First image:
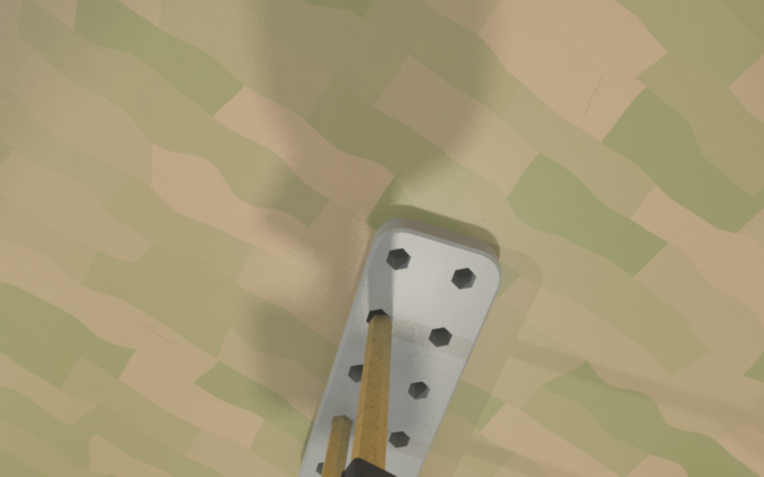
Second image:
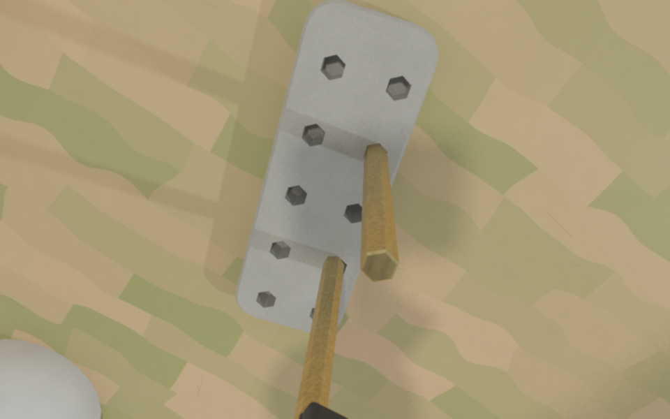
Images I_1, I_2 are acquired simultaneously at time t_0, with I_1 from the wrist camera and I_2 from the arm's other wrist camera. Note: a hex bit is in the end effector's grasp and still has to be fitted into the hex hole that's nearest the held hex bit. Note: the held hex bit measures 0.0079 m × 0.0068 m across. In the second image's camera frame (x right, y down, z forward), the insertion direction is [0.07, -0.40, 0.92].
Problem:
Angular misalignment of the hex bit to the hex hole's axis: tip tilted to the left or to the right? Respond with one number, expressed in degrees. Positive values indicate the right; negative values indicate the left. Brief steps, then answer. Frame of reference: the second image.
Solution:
Tip at (333, 263)
50 mm back along its center line: (319, 357)
If it were straight, that would be at (321, 352)
The difference has a component of 1.7 px to the left
At about 3.57 px/mm, that's 1.7 / 3.57 = 0.5 mm
Its back end leans asin(0.5 / 50) = 1° that way, so its tip points to the right
Final answer: 1
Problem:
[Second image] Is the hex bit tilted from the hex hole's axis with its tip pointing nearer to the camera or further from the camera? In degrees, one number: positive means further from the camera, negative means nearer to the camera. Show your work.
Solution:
If it were straight, the hex bit would be seen about 30° from end-on
It's seen about 32° from end-on
Its back end leans 32 - 30 = 2° further from the camera, so its tip points nearer to the camera
Final answer: -2
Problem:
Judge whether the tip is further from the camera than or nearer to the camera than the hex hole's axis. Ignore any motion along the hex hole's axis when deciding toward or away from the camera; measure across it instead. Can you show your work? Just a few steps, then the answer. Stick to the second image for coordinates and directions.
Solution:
The second image: tip at (333, 263), hex hole at (336, 266)
The first image: tip at (380, 323), hex hole at (377, 319)
Let g be the gap along the axis, d the offset away from the second image's camera, and s the offset to the right in the second image
s ≈ -1.1 mm
In the second image it looks -1.1 mm out along the axis: 0.5 g + 0.86 d = -1.1
In the first image it looks 1.3 mm out along the axis: 0.51 g - 0.86 d - 0.01 s = 1.3
Solving: g = 0.2 mm, d = -1.4 mm
Final answer: Nearer
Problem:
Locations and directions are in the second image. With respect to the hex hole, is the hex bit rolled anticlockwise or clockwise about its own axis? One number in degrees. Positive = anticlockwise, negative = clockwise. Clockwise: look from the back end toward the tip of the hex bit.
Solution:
-14
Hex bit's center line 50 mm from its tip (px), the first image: (371, 420)
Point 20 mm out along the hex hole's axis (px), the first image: (373, 352)
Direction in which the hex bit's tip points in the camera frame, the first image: [0.04, -0.34, 0.94]
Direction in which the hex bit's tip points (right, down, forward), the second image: [0.08, -0.43, 0.90]
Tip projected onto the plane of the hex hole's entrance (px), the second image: (333, 263)
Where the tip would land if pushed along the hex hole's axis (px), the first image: (380, 323)
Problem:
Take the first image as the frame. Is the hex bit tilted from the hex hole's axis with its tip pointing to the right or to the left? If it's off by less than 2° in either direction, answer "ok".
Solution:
ok
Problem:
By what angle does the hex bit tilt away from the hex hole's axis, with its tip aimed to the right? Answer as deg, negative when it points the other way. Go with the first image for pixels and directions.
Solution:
-1
